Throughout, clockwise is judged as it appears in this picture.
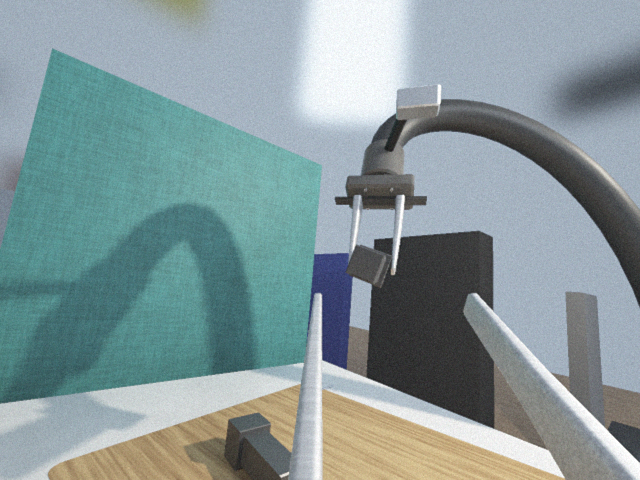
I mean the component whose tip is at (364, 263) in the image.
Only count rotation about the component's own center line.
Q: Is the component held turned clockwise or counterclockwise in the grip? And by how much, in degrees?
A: Clockwise, 17 deg
